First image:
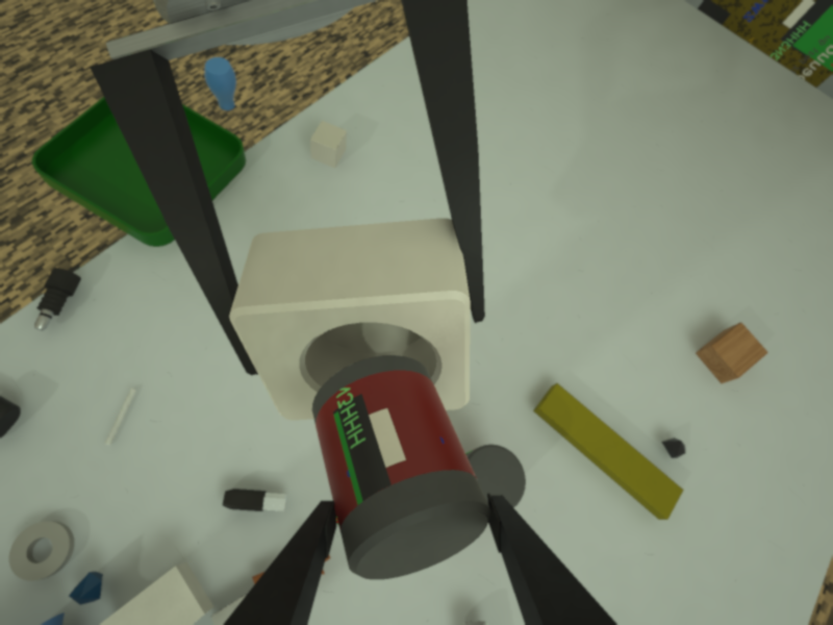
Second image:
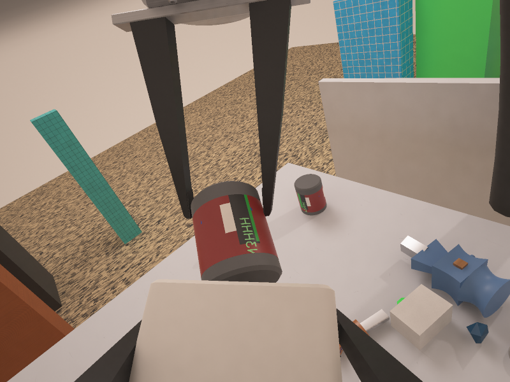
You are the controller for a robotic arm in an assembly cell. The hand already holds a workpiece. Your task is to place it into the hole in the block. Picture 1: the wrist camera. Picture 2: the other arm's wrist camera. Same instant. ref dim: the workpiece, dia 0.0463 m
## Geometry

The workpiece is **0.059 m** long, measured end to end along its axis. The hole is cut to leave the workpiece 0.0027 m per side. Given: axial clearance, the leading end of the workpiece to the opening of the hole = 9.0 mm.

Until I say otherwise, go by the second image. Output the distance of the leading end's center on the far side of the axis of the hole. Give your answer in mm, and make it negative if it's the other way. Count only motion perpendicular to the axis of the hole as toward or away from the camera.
2.7
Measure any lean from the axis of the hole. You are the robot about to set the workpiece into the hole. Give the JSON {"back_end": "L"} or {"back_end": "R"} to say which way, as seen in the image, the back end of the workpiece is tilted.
{"back_end": "L"}
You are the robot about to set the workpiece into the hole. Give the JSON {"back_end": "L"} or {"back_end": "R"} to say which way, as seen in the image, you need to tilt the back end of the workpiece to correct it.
{"back_end": "R"}
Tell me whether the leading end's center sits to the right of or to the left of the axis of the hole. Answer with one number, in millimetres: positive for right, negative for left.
0.5
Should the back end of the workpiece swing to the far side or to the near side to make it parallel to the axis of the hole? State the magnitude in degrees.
near side, 3°
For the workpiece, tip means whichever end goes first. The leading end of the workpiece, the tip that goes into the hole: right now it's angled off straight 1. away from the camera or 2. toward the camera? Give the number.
2
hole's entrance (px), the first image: (371, 369)
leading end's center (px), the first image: (371, 392)
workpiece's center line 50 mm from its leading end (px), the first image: (413, 517)
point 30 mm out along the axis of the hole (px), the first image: (368, 439)
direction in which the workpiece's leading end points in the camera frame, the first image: [-0.32, -0.68, 0.66]
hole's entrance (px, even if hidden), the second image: (242, 300)
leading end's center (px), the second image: (244, 285)
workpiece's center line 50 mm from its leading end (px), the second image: (227, 212)
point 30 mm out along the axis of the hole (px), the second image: (246, 248)
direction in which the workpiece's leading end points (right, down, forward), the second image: [0.23, 0.79, -0.56]
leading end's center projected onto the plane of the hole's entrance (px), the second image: (242, 302)
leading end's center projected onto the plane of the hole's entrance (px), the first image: (371, 373)
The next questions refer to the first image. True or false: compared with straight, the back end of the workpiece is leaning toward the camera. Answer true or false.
true
